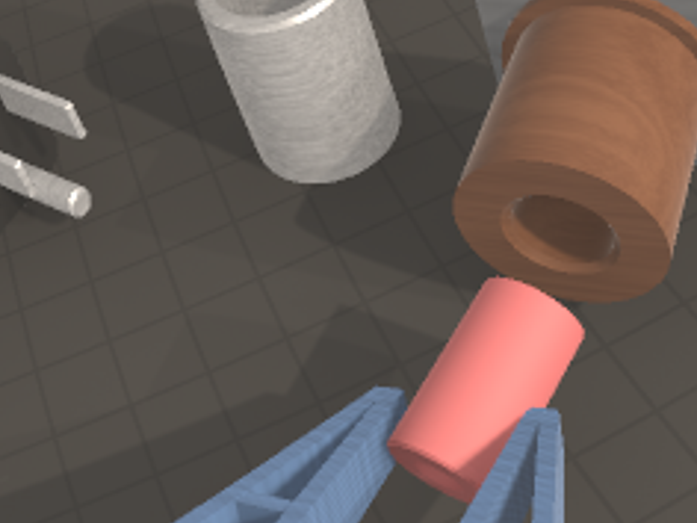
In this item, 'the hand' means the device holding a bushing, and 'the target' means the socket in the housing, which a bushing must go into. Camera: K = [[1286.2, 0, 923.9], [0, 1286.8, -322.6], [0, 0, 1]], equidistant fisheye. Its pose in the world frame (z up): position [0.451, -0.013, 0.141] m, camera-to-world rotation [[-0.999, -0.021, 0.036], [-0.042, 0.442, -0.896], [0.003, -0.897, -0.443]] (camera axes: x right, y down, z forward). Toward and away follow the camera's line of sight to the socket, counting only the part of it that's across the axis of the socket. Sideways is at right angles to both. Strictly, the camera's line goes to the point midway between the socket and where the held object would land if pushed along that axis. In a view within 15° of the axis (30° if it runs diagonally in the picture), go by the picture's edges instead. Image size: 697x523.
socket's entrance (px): (560, 235)
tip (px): (533, 310)
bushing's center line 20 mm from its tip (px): (454, 448)
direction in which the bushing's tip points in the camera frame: [0.28, -0.51, 0.81]
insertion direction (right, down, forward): [0.04, -0.44, 0.90]
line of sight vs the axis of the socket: 54°
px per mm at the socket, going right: 8.3
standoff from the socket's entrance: 11.3 mm
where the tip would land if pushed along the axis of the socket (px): (556, 238)

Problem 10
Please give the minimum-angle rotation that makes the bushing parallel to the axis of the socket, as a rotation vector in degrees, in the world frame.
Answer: [6, 0, 14]

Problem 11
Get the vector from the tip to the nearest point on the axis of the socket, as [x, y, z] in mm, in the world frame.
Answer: [-0.6, 0.0, 0.7]

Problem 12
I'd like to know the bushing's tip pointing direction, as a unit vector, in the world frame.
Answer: [-0.24, -0.97, 0.10]

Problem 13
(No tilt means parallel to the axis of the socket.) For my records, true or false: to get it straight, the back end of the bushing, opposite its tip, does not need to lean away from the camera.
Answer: True

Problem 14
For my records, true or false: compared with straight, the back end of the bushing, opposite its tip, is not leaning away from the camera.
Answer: False

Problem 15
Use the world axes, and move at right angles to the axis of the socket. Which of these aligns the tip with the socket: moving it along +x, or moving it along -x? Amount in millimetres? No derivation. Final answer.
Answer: -x, 0.6 mm

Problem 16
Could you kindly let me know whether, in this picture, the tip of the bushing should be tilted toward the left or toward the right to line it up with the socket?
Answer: The tip should be tilted toward the left.

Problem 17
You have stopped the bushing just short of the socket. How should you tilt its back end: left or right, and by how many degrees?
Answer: Right, 11°
